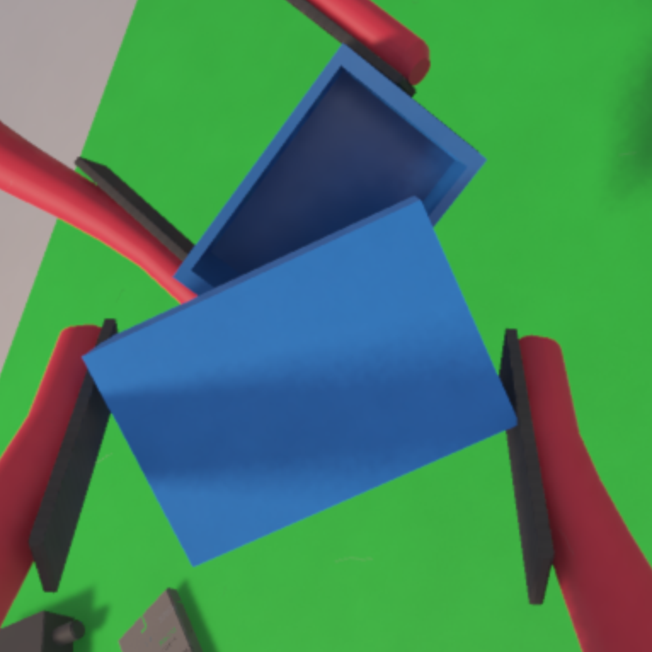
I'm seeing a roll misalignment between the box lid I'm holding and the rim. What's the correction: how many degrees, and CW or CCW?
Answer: 28° CCW
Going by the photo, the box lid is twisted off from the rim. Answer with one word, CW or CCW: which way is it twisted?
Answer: CW
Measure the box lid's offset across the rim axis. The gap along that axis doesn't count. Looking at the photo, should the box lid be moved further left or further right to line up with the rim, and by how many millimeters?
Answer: Further right, 2 mm
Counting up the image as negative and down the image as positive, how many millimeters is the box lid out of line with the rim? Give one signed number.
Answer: +19 mm
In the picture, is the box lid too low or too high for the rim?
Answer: It's too low in the picture.
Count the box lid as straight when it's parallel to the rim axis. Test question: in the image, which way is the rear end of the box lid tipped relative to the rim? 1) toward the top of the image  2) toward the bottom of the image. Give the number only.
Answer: 1
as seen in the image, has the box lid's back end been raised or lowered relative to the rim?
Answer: it's been raised.
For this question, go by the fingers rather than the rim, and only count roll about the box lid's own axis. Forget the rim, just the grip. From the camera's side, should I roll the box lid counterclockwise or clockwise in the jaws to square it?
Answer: clockwise
